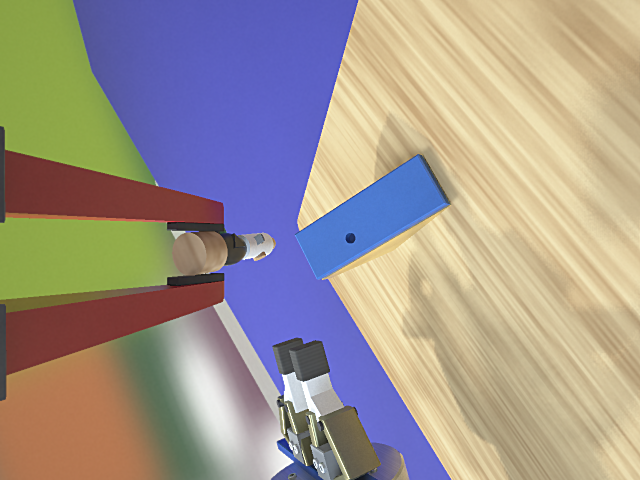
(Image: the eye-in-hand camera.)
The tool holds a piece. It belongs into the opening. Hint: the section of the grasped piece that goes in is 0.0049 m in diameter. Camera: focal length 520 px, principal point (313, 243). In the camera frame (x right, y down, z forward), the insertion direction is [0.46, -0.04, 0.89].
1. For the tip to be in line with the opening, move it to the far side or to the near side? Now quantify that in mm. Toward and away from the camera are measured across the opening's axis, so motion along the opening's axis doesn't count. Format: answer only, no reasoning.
3.6 mm to the near side
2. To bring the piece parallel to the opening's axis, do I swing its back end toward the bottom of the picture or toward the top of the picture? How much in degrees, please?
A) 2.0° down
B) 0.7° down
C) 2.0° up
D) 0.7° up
C
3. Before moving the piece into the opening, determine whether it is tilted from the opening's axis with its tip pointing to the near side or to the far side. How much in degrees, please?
0.4° to the far side
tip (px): (270, 243)
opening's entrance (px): (350, 238)
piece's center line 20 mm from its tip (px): (240, 247)
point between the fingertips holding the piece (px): (219, 252)
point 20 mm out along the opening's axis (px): (333, 239)
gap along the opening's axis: 67.9 mm
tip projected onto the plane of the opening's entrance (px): (343, 238)
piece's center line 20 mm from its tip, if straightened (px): (239, 245)
